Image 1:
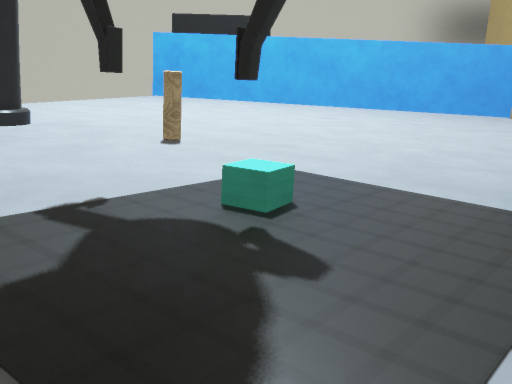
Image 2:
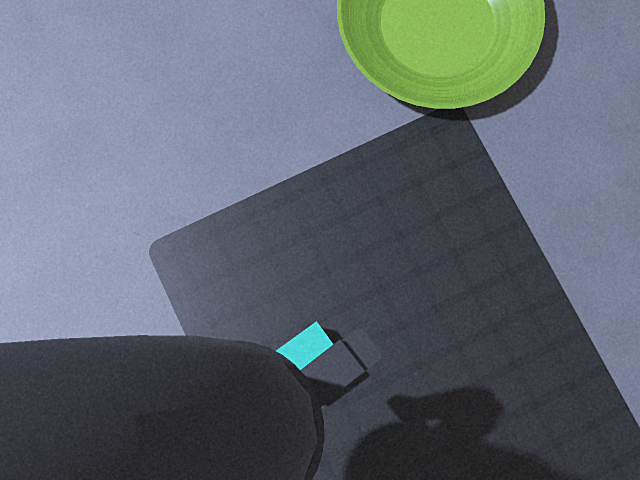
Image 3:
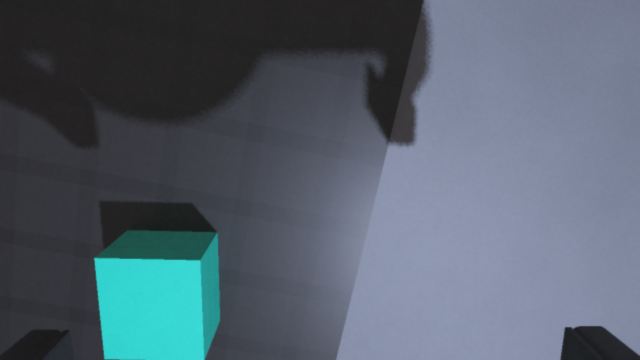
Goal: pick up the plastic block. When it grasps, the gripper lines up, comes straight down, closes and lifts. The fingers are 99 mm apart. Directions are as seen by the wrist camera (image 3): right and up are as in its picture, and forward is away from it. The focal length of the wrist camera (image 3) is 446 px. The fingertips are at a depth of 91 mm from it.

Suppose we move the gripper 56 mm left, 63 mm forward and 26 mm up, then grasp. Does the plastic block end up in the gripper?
No

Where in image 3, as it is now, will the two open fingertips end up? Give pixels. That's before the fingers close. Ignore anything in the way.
(13, 209) and (299, 208)
